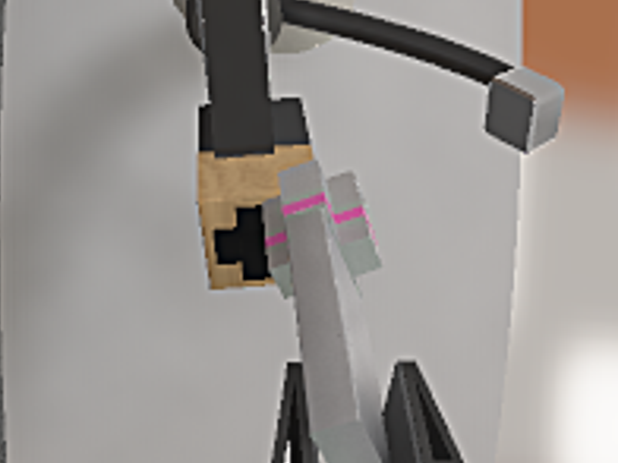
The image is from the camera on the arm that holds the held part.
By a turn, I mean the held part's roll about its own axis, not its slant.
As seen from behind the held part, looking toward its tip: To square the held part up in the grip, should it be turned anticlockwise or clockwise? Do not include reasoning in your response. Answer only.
Clockwise
